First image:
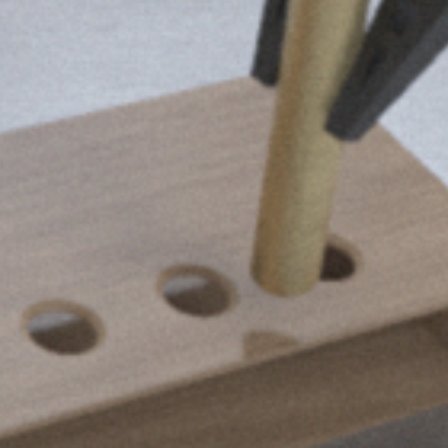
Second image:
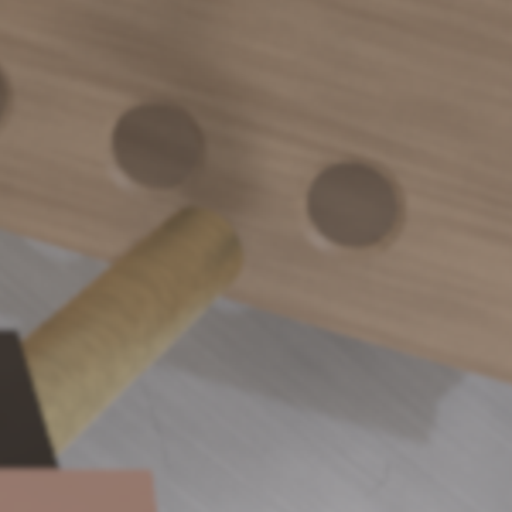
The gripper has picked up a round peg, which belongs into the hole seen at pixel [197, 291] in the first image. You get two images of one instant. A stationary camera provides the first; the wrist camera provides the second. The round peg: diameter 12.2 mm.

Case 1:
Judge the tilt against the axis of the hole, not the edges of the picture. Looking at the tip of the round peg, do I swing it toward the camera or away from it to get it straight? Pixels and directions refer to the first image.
Toward
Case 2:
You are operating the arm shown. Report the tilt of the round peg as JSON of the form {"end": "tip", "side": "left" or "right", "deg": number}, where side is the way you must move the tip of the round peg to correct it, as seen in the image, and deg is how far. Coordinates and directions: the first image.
{"end": "tip", "side": "left", "deg": 4}
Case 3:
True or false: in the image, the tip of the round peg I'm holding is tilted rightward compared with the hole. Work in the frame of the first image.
True
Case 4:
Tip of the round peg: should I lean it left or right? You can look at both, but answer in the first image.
Left.
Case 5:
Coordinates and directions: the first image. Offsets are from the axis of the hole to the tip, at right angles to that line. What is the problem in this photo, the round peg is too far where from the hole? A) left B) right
B
